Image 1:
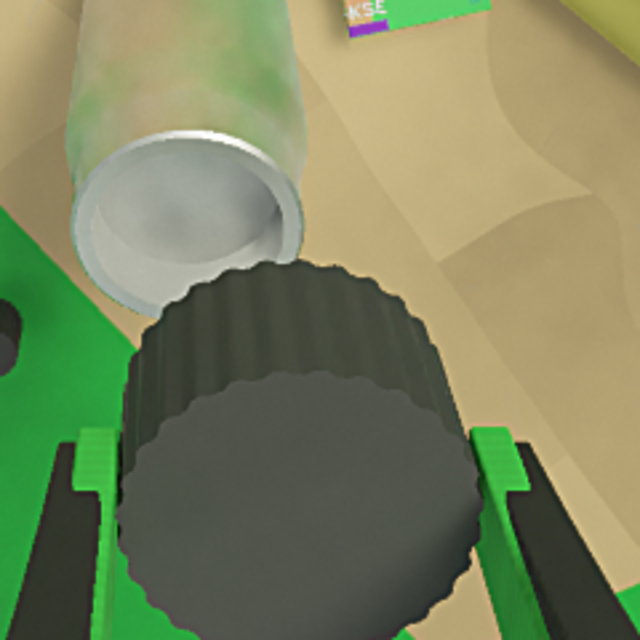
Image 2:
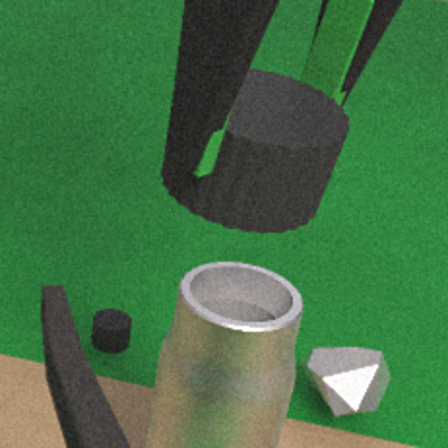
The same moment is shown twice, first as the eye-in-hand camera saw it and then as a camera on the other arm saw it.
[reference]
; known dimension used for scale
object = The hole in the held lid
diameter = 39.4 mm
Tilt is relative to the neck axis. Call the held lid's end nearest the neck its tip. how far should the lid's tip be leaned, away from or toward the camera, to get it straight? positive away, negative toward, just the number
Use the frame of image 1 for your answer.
-8°
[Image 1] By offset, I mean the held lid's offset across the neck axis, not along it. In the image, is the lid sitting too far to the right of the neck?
Yes
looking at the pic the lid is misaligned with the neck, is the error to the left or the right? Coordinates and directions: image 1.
to the right
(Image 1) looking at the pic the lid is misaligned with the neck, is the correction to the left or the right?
to the left
